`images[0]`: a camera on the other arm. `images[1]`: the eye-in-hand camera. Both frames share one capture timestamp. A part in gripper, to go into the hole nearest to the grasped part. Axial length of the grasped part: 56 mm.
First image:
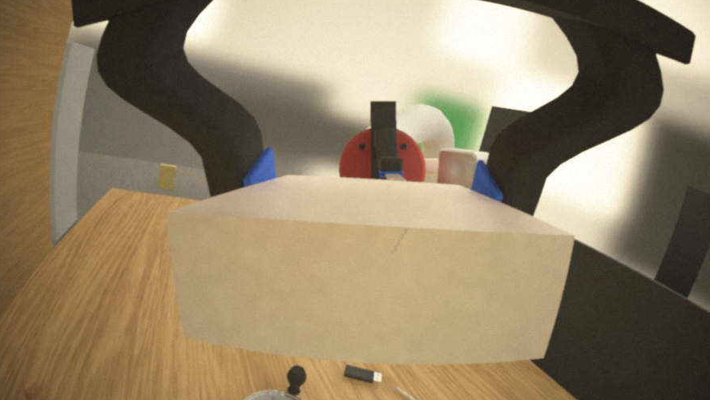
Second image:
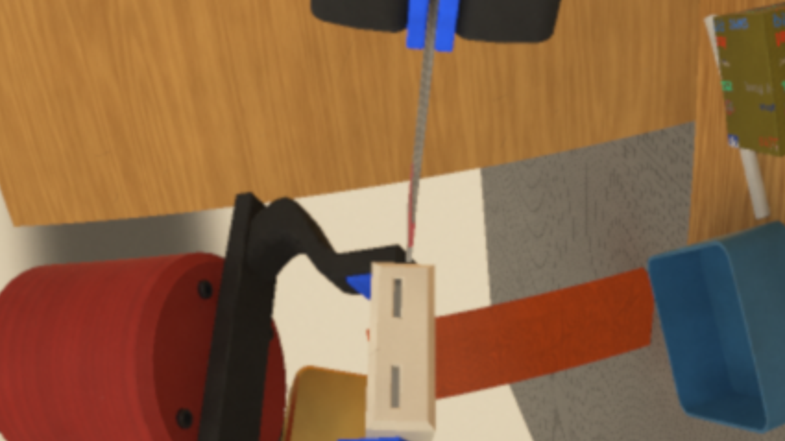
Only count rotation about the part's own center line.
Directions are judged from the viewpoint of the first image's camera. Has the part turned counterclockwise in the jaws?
No
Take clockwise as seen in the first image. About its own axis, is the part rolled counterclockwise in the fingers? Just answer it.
No
